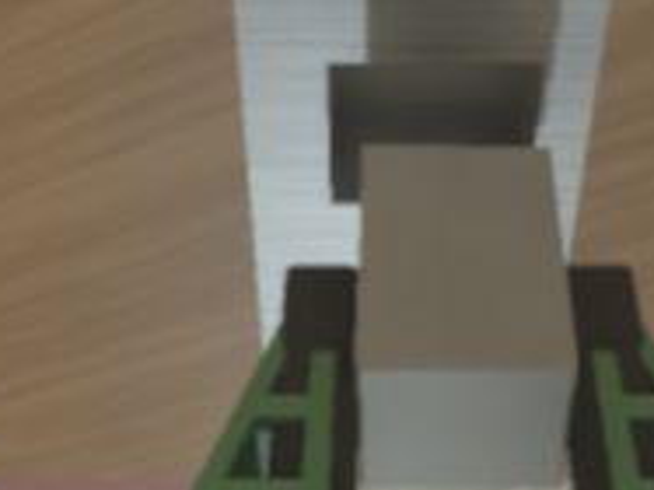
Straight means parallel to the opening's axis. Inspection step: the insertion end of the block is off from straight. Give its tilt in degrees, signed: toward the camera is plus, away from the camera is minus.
-3°
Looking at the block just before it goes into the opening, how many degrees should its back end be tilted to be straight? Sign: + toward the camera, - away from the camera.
-3°
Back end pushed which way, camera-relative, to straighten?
Away from the camera.
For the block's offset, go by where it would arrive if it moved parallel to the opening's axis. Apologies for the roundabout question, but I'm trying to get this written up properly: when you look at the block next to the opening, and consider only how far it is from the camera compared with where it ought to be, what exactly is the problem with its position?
It's too far from the camera
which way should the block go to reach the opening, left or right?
left
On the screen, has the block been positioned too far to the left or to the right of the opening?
It has been positioned too far to the right.
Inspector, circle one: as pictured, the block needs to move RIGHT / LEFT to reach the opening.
Left
